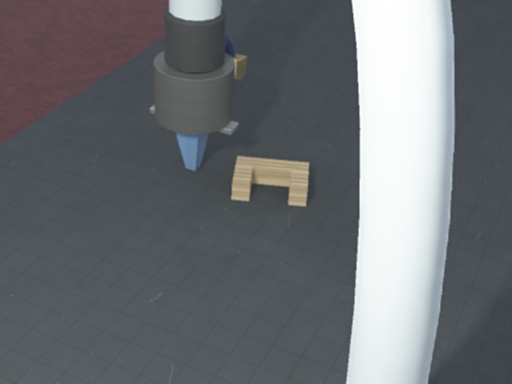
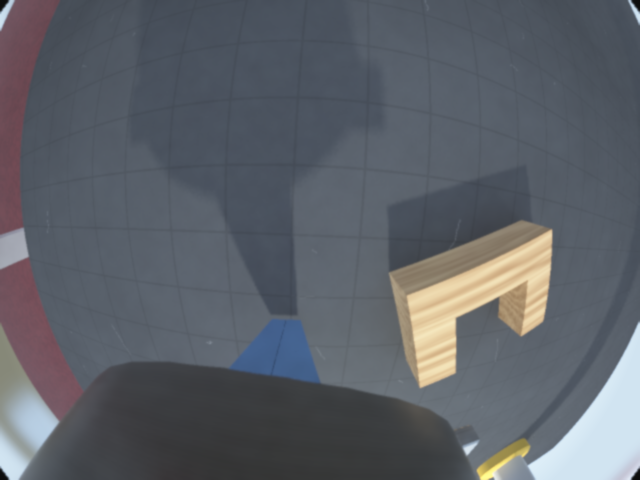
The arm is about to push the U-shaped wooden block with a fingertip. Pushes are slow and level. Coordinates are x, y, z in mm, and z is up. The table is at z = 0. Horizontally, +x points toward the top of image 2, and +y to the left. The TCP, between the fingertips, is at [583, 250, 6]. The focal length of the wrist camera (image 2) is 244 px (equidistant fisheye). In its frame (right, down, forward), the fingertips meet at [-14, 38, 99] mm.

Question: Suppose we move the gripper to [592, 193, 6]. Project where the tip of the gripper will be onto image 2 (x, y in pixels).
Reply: [418, 305]

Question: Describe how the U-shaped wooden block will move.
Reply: It slides along with almost no turn.

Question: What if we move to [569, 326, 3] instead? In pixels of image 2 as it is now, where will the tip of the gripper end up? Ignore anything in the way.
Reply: [155, 335]

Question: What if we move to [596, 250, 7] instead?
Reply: [284, 304]

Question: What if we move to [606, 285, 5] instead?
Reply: [205, 278]

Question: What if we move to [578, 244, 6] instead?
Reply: [302, 338]
